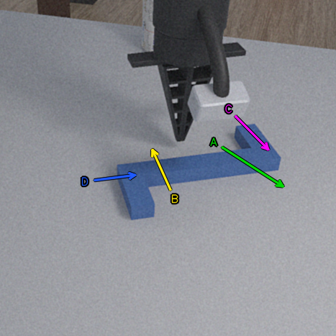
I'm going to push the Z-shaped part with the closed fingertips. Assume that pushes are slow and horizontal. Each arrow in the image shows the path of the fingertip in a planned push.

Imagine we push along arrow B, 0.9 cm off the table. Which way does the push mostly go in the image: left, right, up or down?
up

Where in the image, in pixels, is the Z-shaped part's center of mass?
[198, 167]

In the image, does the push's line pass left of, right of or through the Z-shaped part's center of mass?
Left of it

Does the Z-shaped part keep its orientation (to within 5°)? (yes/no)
no
